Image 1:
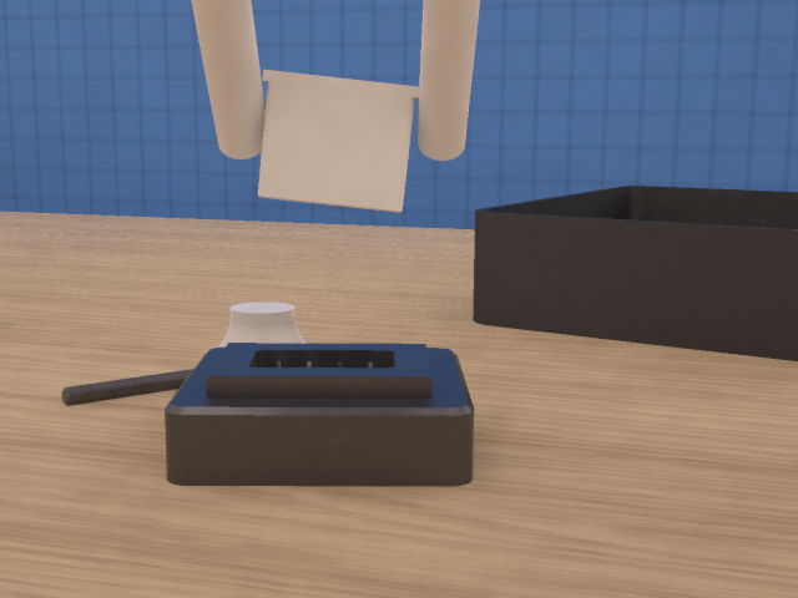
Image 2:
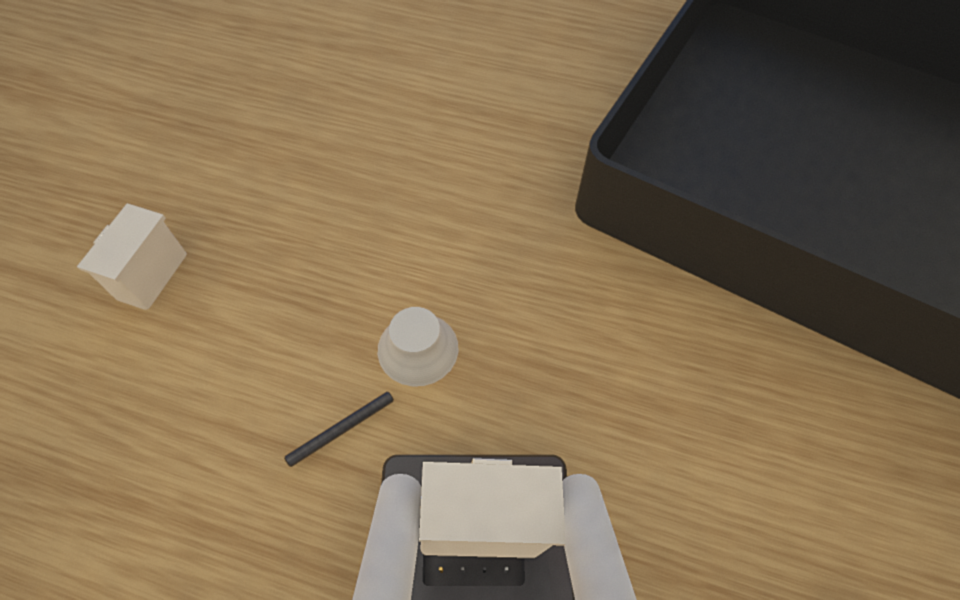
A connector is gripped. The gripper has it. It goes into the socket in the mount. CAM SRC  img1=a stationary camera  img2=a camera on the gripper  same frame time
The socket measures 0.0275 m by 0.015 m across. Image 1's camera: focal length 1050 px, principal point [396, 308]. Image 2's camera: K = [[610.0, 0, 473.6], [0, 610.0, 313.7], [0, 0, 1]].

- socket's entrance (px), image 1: [323, 358]
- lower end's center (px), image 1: [331, 202]
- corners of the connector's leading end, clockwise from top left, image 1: [256, 197], [266, 192], [401, 206], [402, 213]
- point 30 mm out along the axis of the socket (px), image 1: [322, 203]
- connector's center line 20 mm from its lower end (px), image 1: [342, 96]
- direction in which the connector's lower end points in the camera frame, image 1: [-0.11, 0.98, 0.17]
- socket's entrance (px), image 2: [473, 556]
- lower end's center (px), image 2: [480, 523]
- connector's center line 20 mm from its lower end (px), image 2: [491, 505]
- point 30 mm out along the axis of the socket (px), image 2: [473, 539]
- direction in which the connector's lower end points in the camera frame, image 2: [-0.10, 0.48, 0.87]
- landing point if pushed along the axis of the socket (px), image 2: [479, 542]
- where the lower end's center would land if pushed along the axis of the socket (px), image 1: [332, 354]
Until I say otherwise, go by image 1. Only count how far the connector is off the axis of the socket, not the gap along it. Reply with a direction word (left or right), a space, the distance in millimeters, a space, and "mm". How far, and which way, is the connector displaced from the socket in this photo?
right 2 mm
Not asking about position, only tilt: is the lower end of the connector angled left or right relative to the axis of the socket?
left
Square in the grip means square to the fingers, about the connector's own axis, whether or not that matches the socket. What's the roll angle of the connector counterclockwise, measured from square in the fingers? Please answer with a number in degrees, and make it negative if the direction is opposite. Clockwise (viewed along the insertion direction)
-1
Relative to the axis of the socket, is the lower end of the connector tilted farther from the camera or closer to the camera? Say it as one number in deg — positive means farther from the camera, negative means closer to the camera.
0
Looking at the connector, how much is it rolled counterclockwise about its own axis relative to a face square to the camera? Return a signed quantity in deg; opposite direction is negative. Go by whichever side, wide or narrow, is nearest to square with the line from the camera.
-3
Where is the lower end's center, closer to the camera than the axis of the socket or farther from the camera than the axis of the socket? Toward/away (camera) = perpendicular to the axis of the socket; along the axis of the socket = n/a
farther
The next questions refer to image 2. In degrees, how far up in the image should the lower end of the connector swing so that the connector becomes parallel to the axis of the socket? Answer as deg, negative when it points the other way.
0
